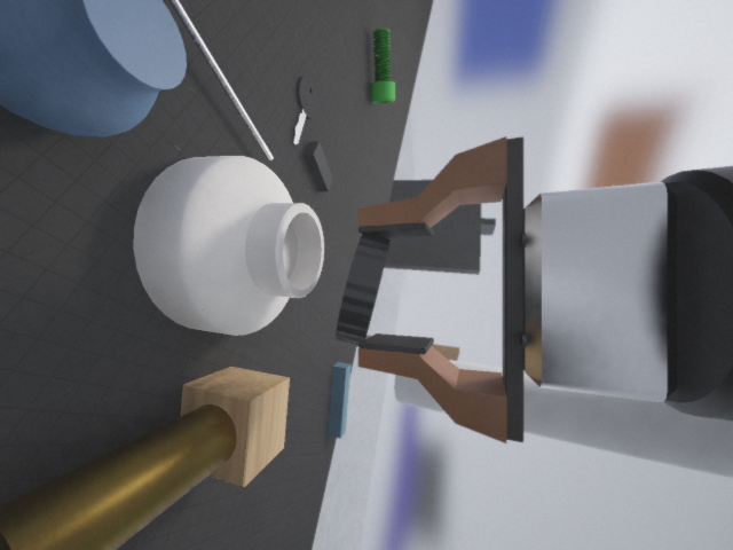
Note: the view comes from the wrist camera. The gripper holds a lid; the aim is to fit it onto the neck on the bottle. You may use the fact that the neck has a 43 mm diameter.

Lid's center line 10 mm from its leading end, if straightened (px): x=371, y=287
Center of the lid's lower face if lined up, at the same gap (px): x=349, y=254
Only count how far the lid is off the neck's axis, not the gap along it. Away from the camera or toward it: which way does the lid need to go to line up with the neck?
toward
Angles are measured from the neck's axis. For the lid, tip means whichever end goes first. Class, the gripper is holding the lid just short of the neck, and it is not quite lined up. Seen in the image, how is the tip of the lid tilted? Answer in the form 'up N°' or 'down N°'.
up 10°
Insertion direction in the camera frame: [-0.96, -0.08, 0.26]
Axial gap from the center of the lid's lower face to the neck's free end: 22 mm
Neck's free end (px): x=304, y=251
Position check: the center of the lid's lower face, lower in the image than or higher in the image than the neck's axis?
Lower
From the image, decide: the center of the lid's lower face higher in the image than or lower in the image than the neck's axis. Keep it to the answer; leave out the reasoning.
Lower
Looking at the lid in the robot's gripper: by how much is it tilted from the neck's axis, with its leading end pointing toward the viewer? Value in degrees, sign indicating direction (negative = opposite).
14
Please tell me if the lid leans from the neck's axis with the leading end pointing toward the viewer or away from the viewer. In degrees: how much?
Toward, 14°
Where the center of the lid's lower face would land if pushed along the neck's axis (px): x=308, y=282
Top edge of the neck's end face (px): x=308, y=206
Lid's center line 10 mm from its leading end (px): x=372, y=291
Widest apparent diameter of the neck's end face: 91 px
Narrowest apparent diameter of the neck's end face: 45 px
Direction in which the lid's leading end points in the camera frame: [-0.97, -0.24, 0.01]
